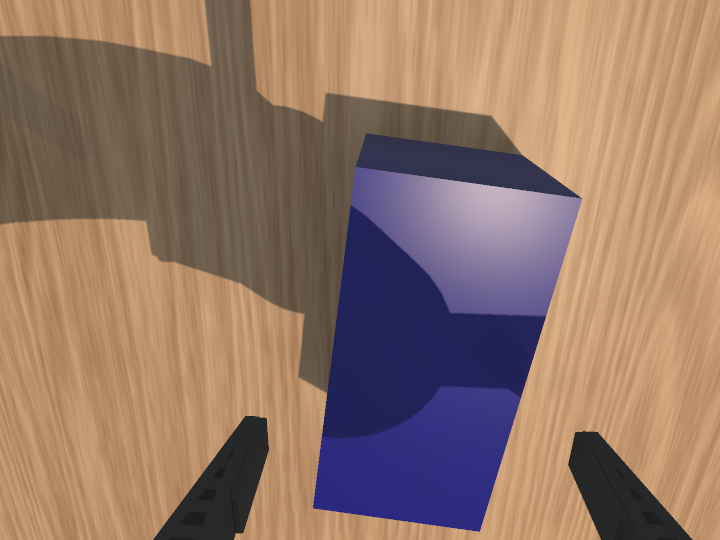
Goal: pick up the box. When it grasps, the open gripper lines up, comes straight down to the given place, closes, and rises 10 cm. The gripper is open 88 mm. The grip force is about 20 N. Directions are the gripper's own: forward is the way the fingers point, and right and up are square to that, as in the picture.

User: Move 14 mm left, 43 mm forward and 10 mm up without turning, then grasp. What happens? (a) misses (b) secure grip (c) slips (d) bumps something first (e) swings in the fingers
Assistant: d

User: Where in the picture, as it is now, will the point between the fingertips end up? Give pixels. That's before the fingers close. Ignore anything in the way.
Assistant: (375, 335)

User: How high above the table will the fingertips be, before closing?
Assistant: 41 mm

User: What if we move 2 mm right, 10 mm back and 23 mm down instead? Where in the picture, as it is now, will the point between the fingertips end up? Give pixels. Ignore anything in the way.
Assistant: (421, 527)

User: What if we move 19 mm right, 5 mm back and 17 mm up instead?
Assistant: (494, 406)

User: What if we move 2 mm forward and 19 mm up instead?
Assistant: (420, 380)

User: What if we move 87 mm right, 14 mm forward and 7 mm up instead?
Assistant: (704, 404)

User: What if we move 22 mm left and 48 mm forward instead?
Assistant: (352, 350)

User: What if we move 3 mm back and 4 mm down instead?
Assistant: (417, 458)
